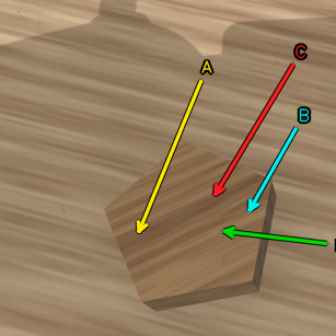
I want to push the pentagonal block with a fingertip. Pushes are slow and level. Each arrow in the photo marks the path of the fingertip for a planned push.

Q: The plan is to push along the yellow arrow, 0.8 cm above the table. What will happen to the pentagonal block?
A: It slides, and turns counterclockwise by about 50° (seen from above).
